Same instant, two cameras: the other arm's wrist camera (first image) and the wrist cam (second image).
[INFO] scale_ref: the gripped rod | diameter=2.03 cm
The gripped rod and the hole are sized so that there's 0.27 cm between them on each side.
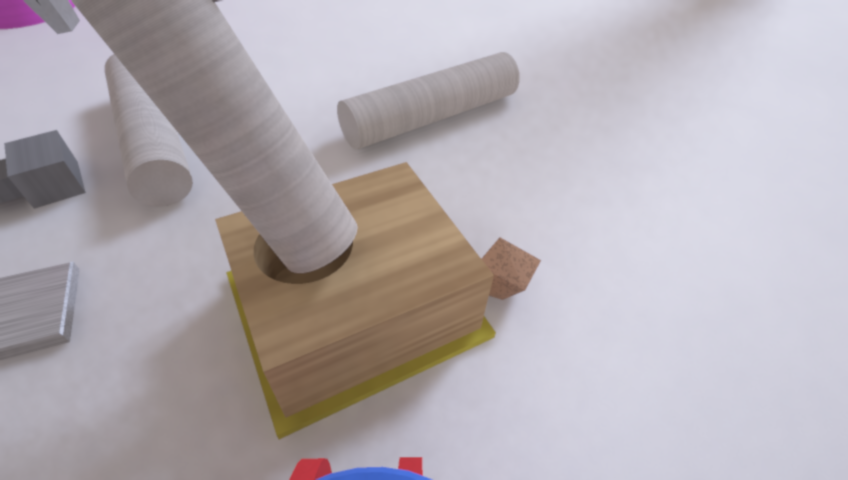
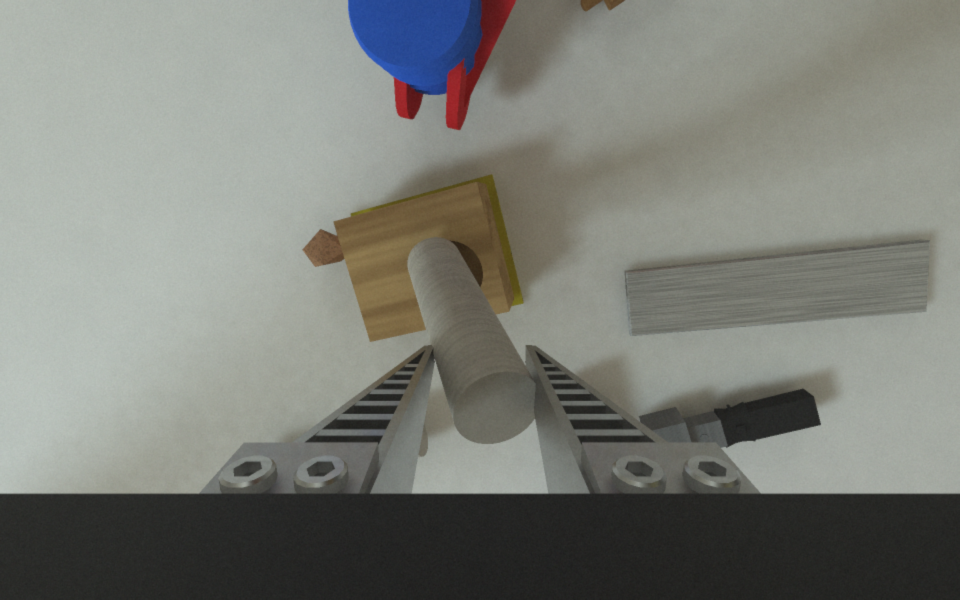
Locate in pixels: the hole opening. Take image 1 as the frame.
[303, 244]
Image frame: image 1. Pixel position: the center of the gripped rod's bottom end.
[321, 243]
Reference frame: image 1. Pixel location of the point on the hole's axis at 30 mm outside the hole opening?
[282, 153]
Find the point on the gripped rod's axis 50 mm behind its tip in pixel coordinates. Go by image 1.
[185, 54]
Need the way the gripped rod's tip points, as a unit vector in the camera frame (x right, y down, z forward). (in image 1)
[0.40, 0.73, 0.56]
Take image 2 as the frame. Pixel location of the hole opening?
[449, 274]
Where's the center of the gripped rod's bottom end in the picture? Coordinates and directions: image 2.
[434, 262]
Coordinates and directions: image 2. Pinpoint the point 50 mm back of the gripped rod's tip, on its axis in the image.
[464, 331]
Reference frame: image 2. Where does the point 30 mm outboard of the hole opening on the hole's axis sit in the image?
[430, 288]
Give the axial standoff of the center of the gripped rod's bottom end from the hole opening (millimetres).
4.8 mm
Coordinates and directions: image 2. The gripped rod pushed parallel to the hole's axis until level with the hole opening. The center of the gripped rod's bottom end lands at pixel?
[437, 261]
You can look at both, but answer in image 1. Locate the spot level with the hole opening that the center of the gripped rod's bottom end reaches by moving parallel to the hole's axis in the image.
[323, 255]
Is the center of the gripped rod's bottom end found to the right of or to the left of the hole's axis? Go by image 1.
right
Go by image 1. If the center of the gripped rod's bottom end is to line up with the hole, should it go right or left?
left
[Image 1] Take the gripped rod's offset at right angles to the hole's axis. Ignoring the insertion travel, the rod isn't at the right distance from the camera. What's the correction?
Move it farther from the camera.
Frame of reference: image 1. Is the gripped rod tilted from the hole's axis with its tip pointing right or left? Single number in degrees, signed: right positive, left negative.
21
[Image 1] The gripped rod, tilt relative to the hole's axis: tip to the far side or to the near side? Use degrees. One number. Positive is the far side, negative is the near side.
-18
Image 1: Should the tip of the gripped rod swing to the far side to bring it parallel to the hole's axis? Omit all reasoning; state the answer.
yes
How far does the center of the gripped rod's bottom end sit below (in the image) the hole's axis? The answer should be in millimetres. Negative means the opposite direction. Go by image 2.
-4.9
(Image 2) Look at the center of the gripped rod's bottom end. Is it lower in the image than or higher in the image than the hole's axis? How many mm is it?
higher, 4.9 mm
